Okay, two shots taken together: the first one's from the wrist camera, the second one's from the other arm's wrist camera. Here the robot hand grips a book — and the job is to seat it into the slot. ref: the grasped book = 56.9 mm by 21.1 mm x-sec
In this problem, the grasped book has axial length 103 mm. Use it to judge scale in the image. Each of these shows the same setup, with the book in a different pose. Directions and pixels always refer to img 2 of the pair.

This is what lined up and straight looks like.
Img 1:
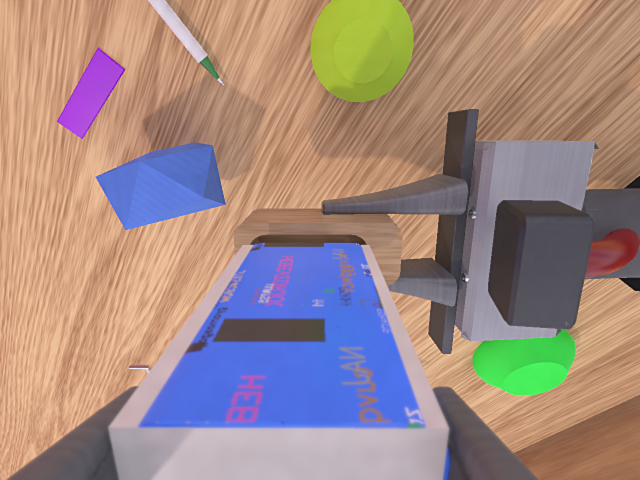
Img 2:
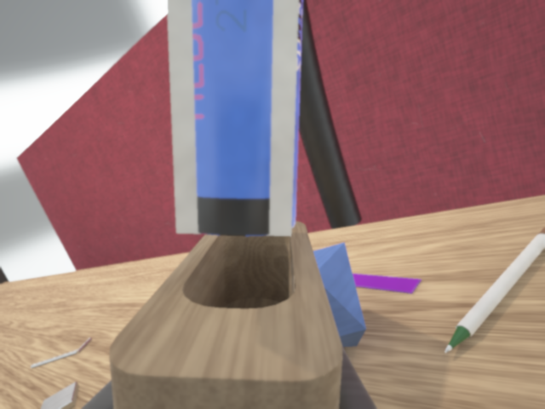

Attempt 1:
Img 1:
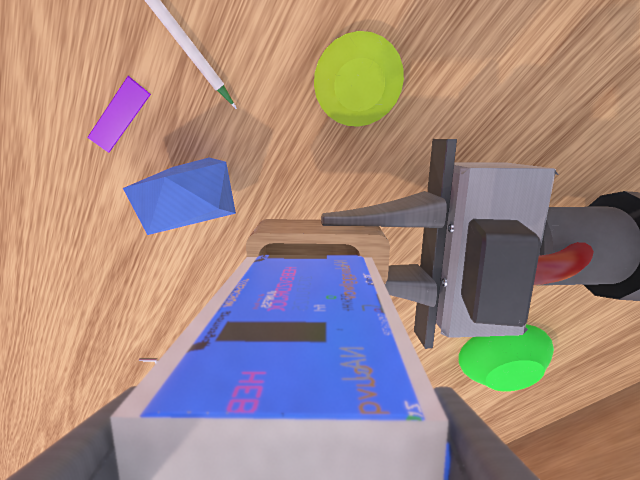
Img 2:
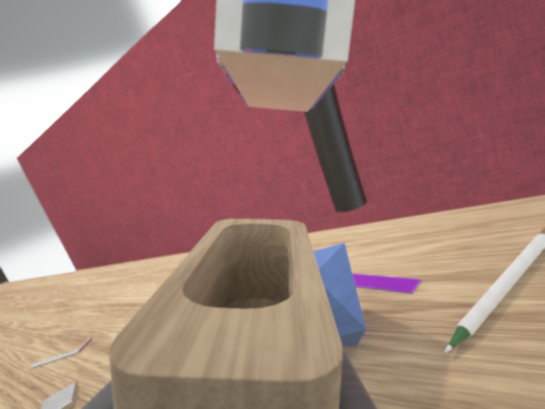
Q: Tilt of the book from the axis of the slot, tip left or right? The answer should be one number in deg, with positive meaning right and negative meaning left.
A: -4

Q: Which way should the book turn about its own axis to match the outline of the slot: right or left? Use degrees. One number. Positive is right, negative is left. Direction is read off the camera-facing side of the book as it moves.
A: -1

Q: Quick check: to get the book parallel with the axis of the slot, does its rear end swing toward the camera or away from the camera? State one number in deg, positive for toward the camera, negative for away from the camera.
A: 1

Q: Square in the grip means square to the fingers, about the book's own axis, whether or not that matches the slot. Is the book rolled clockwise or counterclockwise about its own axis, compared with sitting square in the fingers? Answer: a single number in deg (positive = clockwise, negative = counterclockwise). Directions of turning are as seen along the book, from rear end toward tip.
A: 0

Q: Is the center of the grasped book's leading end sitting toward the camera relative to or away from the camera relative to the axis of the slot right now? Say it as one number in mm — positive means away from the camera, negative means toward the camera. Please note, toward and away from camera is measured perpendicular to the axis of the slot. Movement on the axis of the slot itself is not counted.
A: -2.1

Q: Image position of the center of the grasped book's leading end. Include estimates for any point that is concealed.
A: (278, 92)

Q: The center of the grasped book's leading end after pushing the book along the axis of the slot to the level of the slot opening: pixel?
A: (275, 253)

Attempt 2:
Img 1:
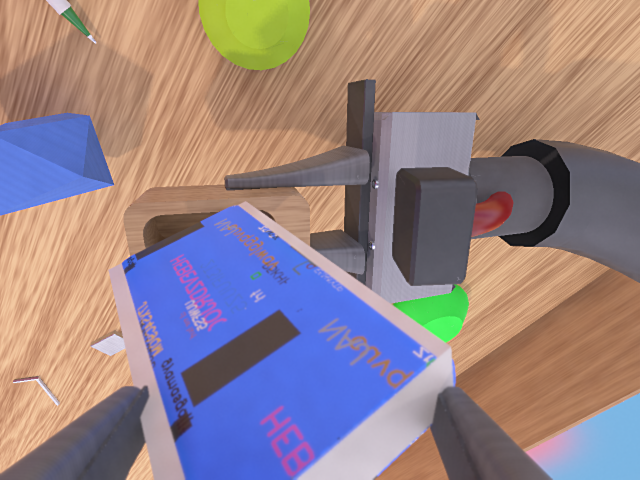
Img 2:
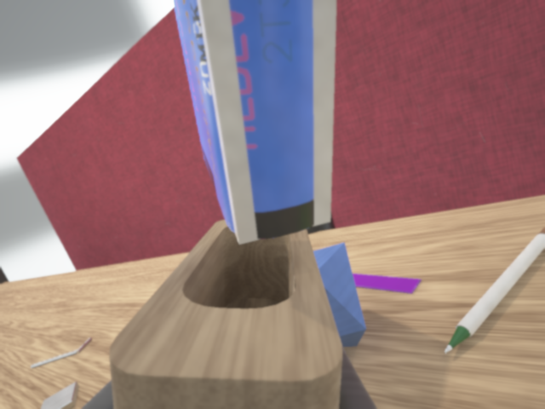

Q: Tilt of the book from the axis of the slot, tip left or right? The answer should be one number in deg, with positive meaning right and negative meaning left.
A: 6

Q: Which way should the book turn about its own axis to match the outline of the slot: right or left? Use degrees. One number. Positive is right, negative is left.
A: -19

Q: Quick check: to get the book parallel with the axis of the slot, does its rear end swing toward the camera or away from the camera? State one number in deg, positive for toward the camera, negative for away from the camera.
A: -19

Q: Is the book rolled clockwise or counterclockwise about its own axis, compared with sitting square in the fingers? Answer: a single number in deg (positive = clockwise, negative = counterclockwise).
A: -16

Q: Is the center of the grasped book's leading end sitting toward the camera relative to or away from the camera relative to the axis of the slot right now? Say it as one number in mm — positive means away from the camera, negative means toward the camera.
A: 6.7

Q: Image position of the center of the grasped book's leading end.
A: (251, 178)

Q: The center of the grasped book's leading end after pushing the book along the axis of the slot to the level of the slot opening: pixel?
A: (251, 243)

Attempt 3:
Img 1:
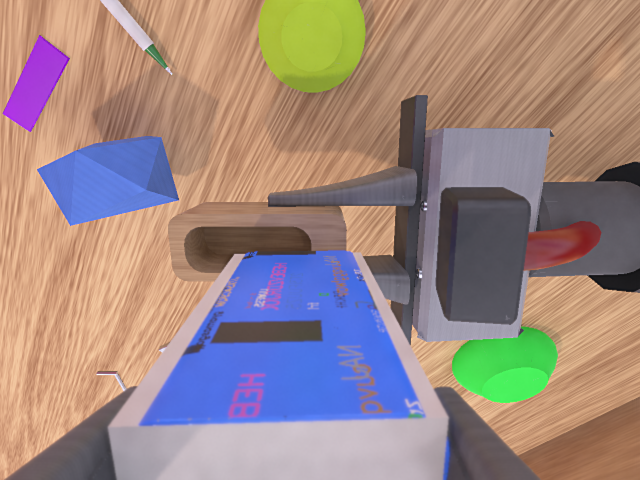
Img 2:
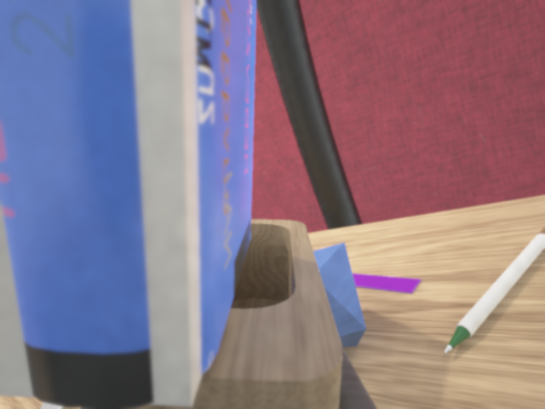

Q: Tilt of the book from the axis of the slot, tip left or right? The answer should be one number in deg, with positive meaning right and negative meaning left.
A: -1

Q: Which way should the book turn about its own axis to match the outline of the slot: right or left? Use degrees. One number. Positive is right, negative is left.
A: 0

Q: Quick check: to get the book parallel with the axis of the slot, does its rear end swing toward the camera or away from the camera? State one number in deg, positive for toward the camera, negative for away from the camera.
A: -2

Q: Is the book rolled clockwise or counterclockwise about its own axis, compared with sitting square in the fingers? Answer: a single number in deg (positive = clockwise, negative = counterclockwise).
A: 0

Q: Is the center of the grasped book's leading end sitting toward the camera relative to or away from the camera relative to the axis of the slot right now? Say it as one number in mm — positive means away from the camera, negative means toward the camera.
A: -21.0

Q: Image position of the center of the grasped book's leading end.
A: (182, 274)

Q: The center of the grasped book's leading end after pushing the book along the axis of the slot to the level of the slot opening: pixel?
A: (183, 291)

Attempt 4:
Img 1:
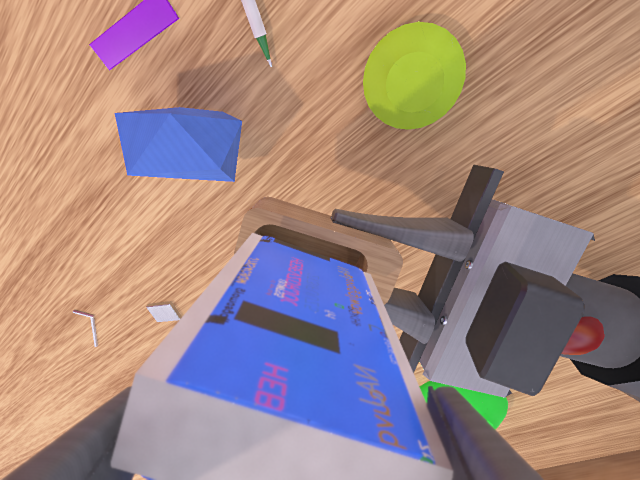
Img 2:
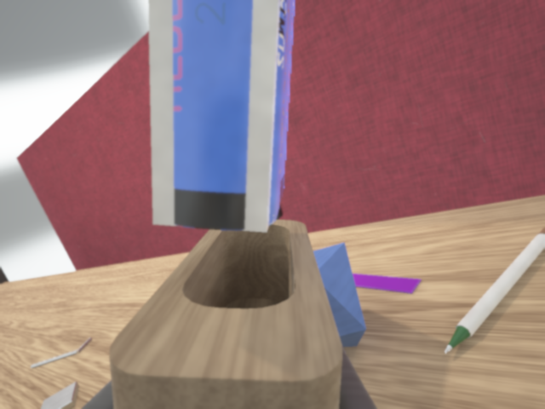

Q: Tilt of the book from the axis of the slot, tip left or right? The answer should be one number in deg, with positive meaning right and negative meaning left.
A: -2

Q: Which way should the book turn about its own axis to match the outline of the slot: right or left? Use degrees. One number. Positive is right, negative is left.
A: 3

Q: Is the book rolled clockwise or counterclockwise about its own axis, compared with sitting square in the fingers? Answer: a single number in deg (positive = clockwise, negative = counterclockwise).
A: 20

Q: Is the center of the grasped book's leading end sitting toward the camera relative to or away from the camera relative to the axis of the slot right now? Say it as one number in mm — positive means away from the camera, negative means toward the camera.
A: 0.3

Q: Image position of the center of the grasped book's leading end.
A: (239, 200)

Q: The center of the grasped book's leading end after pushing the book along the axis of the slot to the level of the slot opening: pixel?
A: (239, 250)

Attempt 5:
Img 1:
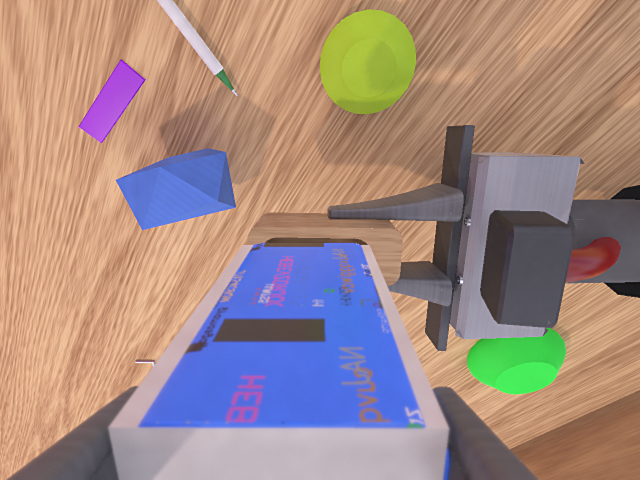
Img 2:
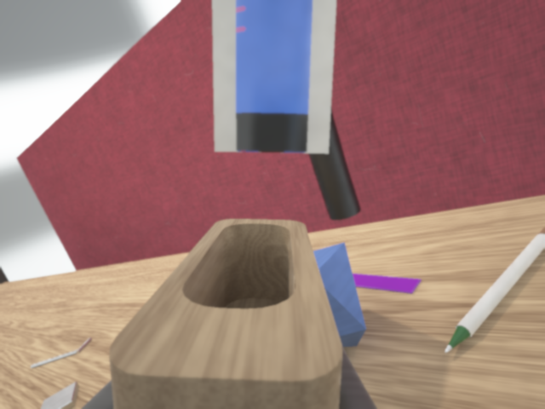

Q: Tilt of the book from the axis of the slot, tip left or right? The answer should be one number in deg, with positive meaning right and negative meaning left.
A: 0

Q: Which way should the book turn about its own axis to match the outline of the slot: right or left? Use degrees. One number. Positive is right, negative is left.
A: -1

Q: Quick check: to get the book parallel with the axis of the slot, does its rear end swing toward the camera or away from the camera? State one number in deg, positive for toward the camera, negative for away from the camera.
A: 0

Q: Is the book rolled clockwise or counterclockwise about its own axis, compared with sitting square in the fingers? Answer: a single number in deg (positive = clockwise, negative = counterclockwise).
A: 0

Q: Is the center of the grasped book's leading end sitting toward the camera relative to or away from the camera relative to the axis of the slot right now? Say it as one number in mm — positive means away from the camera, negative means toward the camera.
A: 3.0

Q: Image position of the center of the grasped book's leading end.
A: (273, 150)

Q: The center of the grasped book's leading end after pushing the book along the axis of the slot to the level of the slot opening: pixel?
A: (271, 247)
